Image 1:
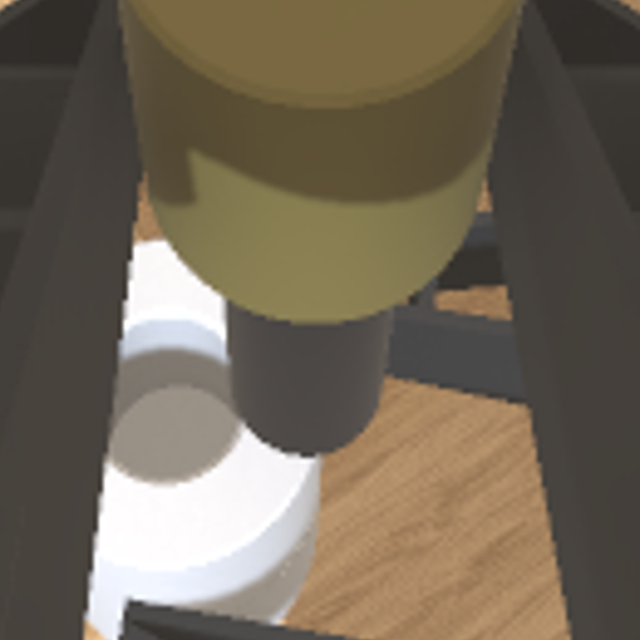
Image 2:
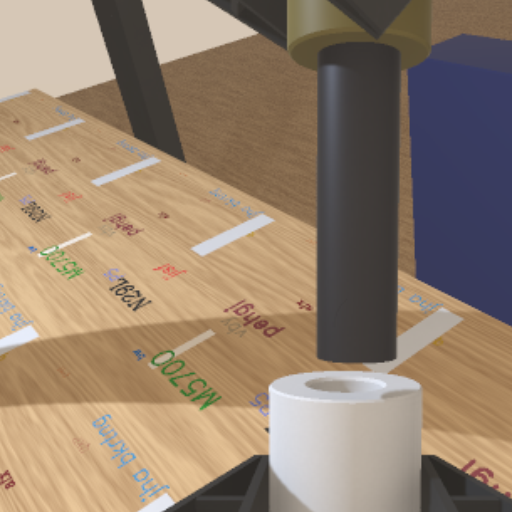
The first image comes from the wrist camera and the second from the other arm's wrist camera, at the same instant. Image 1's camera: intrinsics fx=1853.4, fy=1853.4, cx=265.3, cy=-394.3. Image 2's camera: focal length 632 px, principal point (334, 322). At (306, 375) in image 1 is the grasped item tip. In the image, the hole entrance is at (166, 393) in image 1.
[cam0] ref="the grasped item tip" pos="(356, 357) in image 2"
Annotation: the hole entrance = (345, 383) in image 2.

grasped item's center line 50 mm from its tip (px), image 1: (313, 138)
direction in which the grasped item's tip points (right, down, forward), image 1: [0.01, 0.63, 0.78]
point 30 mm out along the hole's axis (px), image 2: (346, 219)
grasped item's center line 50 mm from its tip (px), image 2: (359, 40)
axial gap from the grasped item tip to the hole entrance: 6.9 mm
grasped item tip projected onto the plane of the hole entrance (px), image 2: (356, 398)
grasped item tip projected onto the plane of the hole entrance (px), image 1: (305, 399)

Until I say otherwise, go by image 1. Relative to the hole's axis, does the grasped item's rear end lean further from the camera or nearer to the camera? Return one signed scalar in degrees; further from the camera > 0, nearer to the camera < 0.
0

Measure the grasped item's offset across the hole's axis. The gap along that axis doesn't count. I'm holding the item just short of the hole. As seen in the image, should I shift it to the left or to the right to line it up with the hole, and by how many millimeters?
To the left, 12.3 mm

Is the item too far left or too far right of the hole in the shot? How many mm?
Right, 12.3 mm

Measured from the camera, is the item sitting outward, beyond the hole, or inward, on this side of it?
Inward

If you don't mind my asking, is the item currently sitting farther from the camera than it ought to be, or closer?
closer
